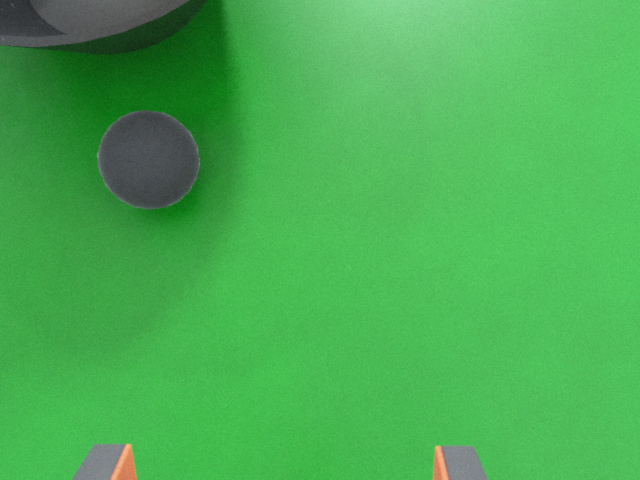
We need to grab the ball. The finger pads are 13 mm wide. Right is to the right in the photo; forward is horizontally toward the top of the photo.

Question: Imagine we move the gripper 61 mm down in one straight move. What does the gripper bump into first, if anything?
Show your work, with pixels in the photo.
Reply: Path of the gripper's tip: [283, 469] to [299, 455]
Height above the table: 77 mm to 16 mm
Nothing is in the way.
Answer: Nothing
